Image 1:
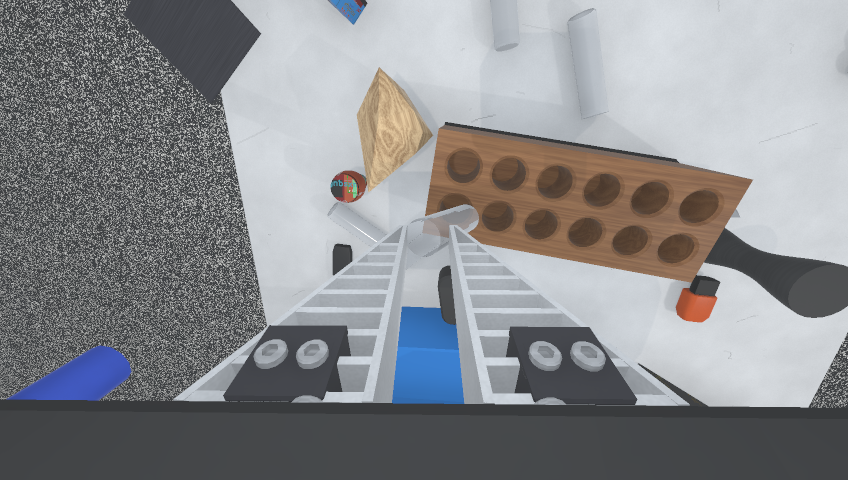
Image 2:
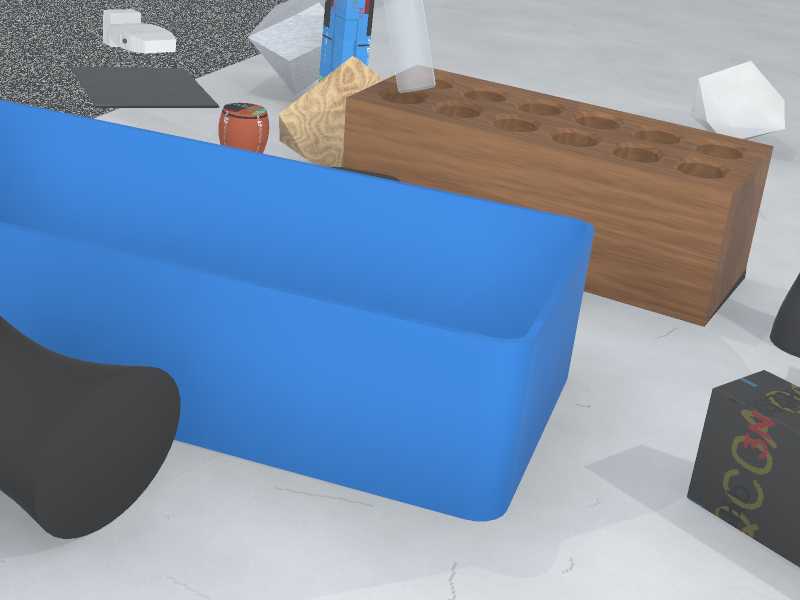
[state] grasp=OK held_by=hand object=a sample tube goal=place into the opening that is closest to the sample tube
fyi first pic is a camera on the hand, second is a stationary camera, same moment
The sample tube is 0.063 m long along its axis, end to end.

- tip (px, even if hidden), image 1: [466, 217]
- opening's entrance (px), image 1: [454, 210]
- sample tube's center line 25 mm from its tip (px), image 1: [452, 224]
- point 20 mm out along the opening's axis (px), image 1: [454, 221]
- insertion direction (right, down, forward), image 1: [0.12, -0.37, 0.92]
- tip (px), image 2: [417, 89]
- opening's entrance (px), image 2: [403, 95]
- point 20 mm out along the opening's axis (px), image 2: [407, 51]
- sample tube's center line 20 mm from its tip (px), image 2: [409, 43]
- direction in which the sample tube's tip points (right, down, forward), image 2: [0.16, 0.97, 0.20]
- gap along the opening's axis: 4.8 mm
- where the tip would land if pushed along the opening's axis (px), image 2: [416, 100]
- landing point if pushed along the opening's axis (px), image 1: [465, 215]
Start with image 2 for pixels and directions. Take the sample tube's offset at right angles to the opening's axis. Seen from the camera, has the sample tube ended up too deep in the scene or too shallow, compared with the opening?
Too shallow
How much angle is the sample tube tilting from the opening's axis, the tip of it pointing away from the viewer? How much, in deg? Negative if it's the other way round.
-15.6
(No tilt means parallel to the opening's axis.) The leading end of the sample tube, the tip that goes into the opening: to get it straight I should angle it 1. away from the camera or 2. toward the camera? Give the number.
1
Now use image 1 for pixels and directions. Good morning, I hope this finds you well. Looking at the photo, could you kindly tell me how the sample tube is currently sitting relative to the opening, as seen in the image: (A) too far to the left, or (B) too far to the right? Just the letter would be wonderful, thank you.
B
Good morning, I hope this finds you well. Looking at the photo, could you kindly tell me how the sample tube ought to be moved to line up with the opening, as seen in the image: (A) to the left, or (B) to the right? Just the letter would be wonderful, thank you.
A
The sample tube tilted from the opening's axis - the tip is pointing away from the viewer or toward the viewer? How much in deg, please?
10.8° away
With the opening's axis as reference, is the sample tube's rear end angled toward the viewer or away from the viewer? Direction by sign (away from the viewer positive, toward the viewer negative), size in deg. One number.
-10.8
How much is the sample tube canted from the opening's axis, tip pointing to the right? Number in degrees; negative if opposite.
17.7
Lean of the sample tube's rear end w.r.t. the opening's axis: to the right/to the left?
left
